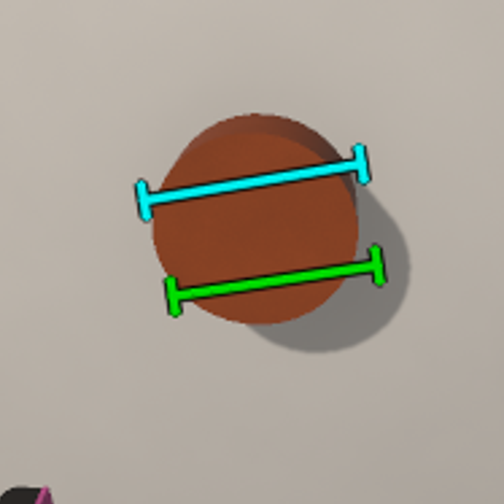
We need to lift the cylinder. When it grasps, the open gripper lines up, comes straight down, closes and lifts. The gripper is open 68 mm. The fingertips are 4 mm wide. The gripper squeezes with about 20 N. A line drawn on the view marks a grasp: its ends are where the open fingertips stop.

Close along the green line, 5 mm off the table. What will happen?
It slips out as the fingers close.
